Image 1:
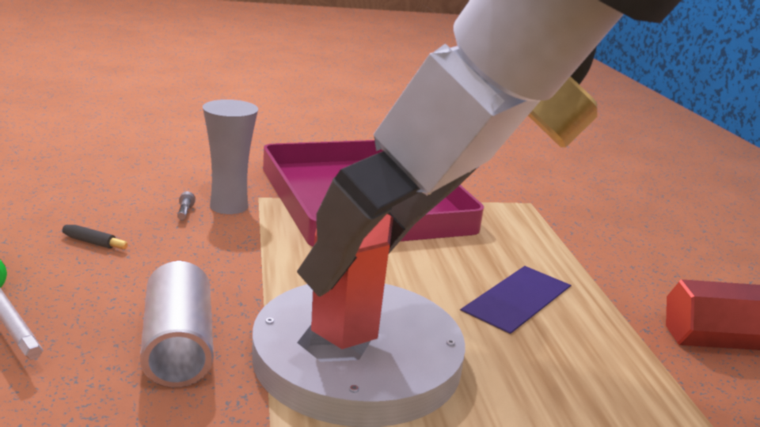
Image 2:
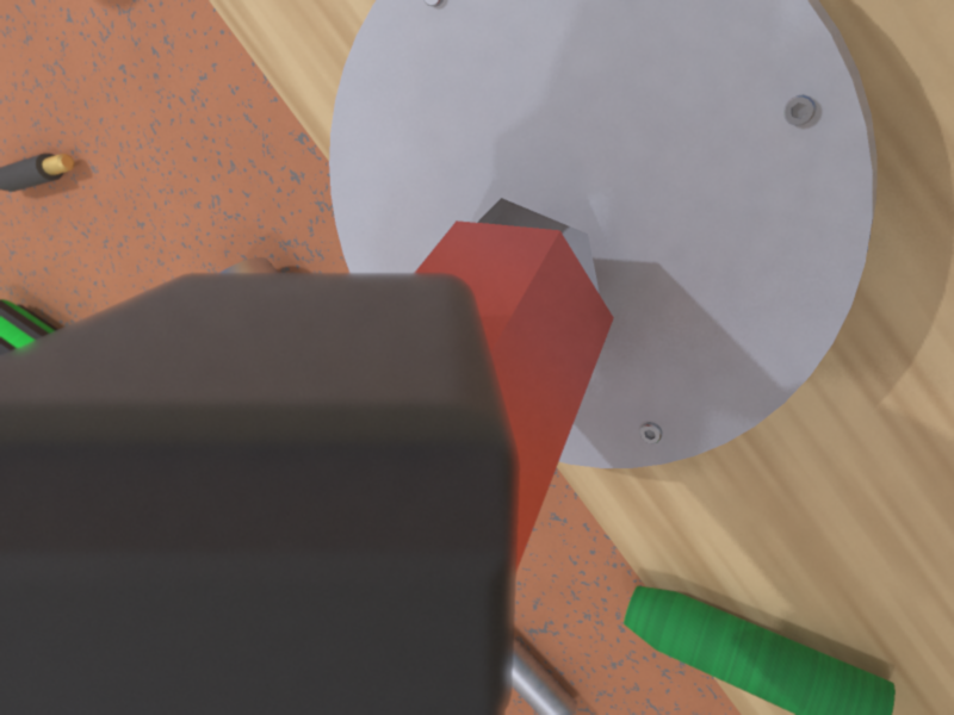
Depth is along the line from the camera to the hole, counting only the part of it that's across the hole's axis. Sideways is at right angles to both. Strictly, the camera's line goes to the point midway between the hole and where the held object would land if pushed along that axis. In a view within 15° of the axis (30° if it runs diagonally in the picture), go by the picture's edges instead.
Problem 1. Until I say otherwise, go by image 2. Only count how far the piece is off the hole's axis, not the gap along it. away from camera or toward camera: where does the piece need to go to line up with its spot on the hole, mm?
away from camera, 5.2 mm
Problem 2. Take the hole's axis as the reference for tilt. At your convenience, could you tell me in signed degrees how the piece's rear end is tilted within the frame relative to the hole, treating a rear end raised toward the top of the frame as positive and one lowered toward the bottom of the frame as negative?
-15°
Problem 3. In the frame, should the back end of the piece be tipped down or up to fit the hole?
up
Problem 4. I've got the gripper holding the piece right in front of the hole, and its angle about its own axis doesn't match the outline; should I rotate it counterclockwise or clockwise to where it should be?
Rotate it 14° clockwise.
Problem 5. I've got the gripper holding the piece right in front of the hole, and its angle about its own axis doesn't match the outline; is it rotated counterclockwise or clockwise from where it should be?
It's rotated 14° counterclockwise from where it should be.
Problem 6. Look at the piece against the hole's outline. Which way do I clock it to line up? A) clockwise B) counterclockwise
A
